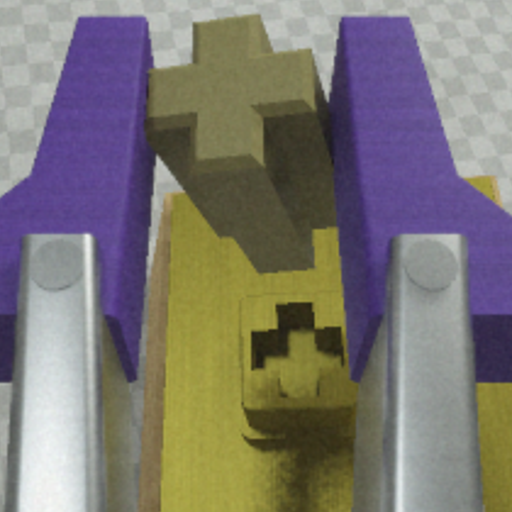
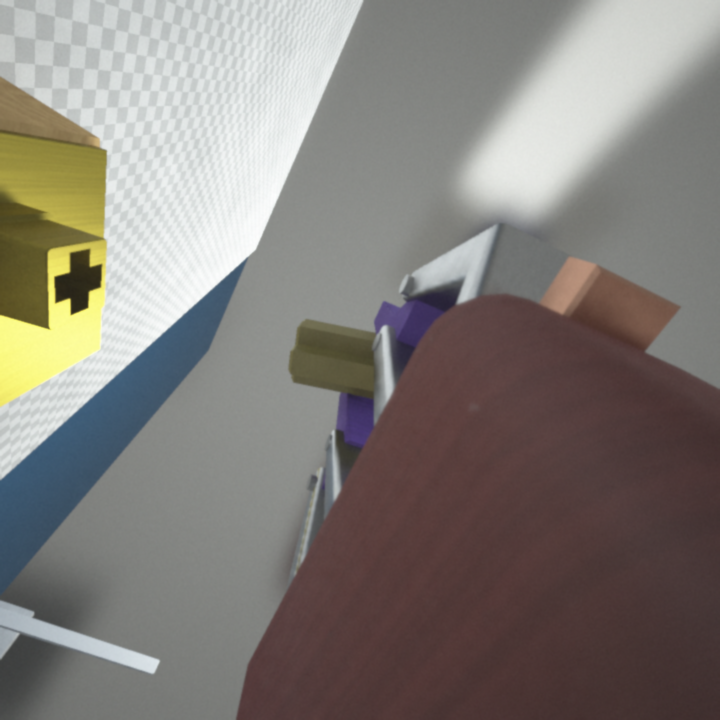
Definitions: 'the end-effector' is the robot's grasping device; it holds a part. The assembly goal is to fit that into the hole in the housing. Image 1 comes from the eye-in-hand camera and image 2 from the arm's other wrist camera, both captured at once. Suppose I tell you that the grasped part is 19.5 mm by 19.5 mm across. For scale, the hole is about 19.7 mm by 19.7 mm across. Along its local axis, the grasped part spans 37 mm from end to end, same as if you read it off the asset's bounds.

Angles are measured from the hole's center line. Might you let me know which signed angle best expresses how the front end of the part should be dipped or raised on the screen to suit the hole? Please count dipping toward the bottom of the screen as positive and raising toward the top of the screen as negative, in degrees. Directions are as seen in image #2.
-6°

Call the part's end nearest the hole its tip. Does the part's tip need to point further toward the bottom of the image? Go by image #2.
No

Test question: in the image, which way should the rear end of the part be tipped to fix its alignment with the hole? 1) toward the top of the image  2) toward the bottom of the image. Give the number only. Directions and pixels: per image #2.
2

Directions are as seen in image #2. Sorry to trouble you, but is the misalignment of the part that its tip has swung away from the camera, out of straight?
Yes

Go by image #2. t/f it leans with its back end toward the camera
true
